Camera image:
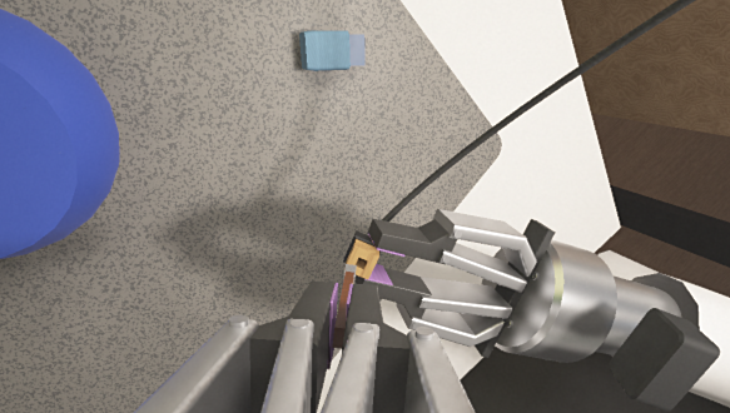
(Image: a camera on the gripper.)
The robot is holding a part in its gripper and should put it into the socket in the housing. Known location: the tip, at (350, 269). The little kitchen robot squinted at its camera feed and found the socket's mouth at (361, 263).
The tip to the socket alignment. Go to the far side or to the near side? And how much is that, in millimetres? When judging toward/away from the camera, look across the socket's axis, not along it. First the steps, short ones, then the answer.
Tip at (350, 269), socket at (361, 263)
Gap along the axis ≈ 26.5 mm
Pushed straight in, it lands at (355, 250)
Its miss has a component of 11.3 px to the near side
Scale that way ≈ 1.85 px/mm
Offset = 11.3 / 1.85 = 6.1 mm
So: Far side, 6.1 mm
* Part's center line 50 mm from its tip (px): (341, 323)
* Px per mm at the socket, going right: 2.0
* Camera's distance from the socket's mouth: 22.0 cm
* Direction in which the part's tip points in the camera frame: [0.01, -0.33, 0.94]
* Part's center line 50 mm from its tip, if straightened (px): (338, 322)
